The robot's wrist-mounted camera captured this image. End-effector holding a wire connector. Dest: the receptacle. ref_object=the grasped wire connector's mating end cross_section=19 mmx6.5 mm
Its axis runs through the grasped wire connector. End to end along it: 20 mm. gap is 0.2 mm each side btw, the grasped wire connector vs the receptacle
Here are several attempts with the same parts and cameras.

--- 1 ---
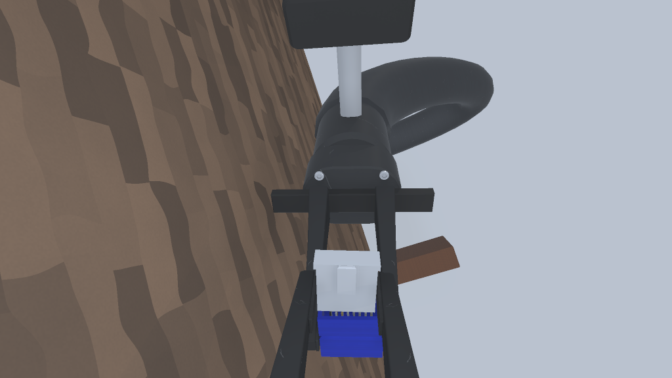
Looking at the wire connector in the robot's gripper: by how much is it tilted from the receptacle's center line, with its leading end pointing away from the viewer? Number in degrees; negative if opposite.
-5
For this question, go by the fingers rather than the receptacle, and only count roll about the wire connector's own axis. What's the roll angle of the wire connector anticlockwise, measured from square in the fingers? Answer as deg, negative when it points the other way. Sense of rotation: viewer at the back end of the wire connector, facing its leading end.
0
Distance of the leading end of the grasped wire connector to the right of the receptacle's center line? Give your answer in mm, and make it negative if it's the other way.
-1.6
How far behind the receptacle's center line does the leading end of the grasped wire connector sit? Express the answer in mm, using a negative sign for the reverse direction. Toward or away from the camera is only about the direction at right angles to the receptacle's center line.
0.6
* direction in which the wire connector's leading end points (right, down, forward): [0.00, 0.87, 0.49]

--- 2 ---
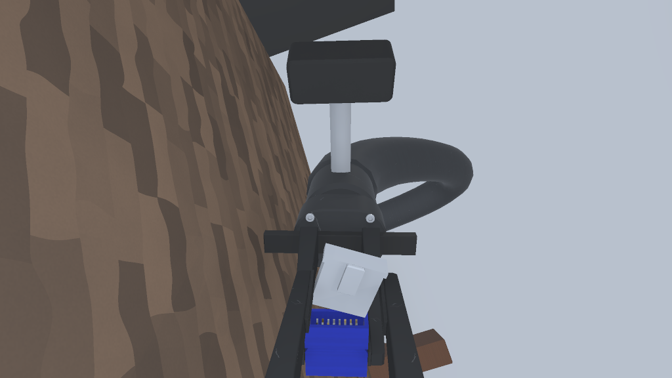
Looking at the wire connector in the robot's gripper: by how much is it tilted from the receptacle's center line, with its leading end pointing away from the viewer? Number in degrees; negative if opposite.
7
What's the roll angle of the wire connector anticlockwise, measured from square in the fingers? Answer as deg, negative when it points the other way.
-1
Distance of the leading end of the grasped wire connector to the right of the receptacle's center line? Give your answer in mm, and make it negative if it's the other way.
0.3
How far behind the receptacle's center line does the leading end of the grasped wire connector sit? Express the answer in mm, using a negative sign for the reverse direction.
-2.9
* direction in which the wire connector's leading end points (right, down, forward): [-0.28, 0.84, 0.46]

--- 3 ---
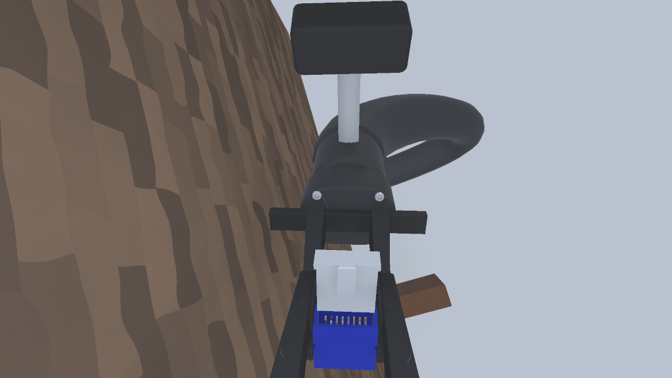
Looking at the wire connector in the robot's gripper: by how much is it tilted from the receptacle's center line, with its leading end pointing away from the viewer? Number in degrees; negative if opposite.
0
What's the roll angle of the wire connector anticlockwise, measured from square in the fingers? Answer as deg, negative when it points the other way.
0
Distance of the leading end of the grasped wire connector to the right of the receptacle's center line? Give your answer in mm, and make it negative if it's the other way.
0.0
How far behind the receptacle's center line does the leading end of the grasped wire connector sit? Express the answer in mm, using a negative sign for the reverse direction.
0.0
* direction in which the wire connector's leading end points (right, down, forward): [-0.01, 0.87, 0.49]

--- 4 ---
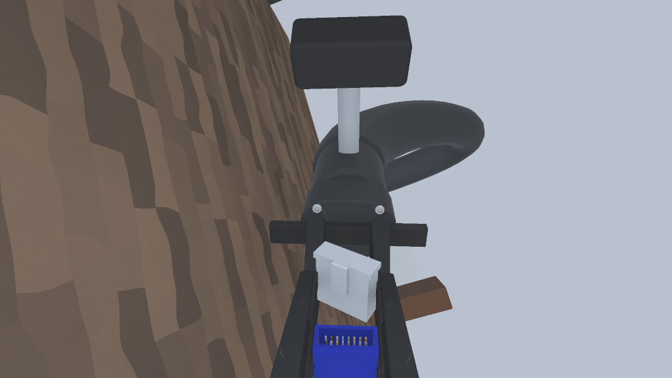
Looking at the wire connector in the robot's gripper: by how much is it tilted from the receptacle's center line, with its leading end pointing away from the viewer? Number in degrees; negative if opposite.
-1
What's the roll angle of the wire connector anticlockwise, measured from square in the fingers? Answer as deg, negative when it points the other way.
-30
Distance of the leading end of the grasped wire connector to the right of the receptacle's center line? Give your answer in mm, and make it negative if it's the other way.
-0.2
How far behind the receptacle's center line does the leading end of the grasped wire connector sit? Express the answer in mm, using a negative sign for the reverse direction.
3.6
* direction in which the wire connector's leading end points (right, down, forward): [0.00, 0.88, 0.48]

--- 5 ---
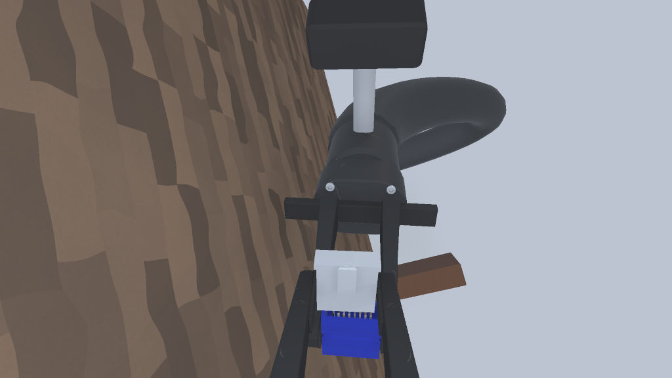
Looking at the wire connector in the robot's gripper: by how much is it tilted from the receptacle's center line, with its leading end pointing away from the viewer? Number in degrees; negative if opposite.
-3
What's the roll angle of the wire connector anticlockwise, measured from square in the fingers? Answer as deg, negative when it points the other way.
0
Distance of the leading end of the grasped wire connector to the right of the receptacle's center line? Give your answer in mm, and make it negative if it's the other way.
-2.3
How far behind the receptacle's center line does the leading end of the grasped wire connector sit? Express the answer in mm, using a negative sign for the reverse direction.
-6.2
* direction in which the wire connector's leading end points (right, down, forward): [-0.02, 0.86, 0.51]

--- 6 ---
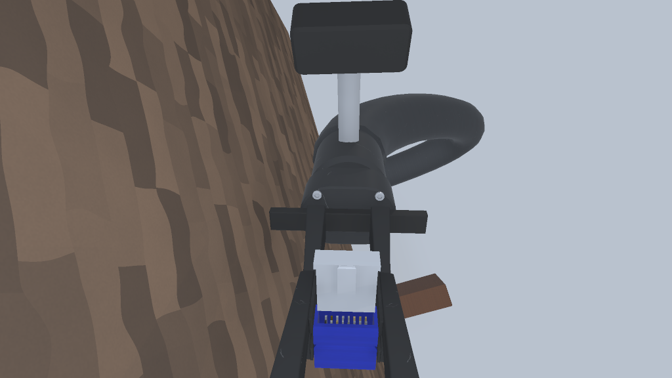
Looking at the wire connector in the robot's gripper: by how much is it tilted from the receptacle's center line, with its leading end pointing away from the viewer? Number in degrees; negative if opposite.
0
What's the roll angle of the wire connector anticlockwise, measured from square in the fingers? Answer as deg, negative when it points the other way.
0
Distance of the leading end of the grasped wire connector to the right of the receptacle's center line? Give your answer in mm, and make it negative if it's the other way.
0.0
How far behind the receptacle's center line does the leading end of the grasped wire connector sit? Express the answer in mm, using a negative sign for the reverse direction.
0.0
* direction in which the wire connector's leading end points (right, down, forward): [0.00, 0.87, 0.49]

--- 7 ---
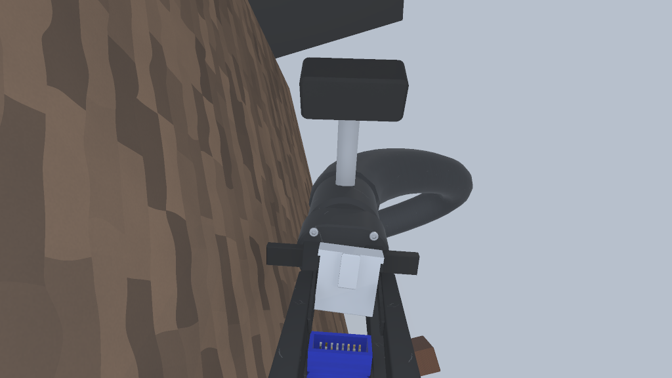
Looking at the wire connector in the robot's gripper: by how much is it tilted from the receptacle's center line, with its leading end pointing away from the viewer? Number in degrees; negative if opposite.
-11
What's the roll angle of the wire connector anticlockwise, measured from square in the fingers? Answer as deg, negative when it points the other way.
0
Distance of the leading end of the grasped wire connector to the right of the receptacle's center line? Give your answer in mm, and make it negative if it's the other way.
-0.1
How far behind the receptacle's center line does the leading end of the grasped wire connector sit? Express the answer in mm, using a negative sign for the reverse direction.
-3.0
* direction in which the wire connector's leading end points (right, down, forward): [-0.12, 0.98, 0.18]

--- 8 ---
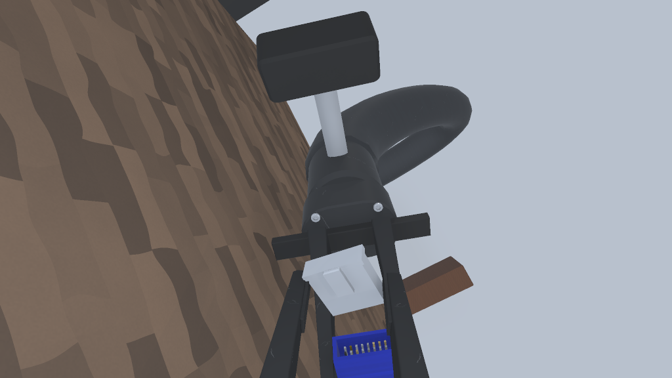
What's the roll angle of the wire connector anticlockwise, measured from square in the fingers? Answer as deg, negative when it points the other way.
-3
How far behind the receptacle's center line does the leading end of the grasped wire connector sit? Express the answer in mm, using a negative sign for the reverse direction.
6.4
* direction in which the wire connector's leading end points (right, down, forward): [0.45, 0.77, 0.45]
